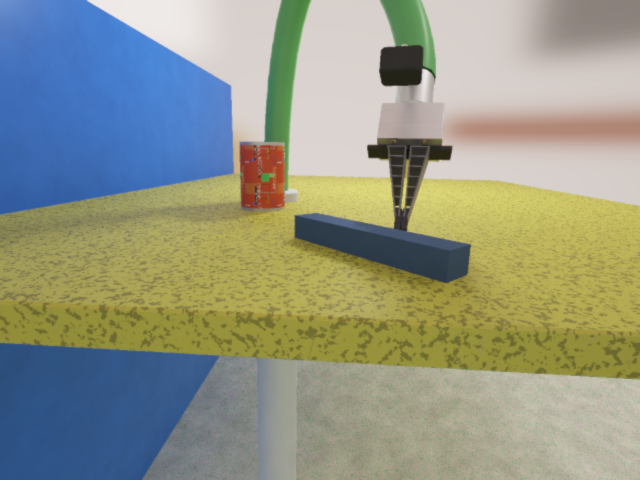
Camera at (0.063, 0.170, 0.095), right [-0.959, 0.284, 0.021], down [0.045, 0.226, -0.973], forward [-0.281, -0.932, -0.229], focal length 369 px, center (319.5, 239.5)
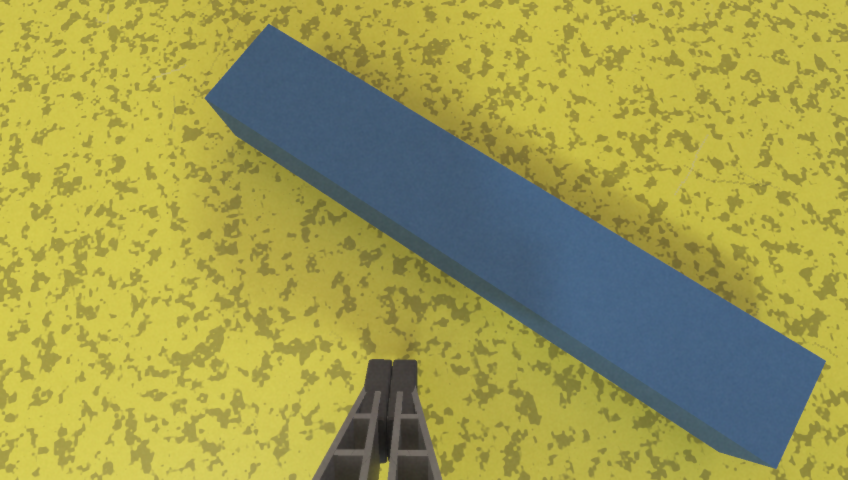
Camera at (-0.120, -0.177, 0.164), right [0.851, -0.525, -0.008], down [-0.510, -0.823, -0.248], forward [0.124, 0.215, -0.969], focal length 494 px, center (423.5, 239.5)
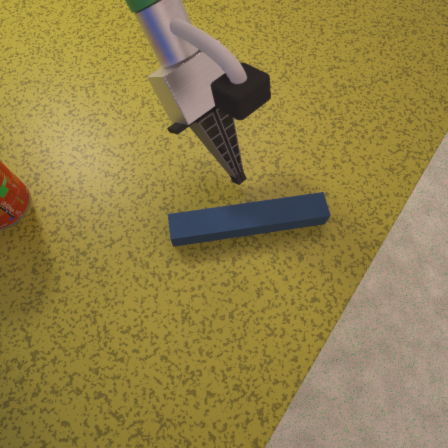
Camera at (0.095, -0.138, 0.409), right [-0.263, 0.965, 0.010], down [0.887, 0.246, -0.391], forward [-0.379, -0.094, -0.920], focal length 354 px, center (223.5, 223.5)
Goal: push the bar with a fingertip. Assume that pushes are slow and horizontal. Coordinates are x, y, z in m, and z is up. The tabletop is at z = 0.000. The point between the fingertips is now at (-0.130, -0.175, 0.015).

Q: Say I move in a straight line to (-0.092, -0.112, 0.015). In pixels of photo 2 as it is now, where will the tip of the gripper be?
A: (395, 146)

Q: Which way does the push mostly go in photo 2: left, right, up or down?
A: up

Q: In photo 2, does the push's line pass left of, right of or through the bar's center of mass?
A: Left of it

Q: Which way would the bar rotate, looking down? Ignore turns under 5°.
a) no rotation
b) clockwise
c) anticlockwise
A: b

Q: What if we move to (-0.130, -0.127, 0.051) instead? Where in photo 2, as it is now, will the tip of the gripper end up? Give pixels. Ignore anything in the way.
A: (281, 207)

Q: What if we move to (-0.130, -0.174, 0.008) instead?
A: (394, 377)

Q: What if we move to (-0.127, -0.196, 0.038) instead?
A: (445, 455)

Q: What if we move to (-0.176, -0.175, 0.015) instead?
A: (252, 469)
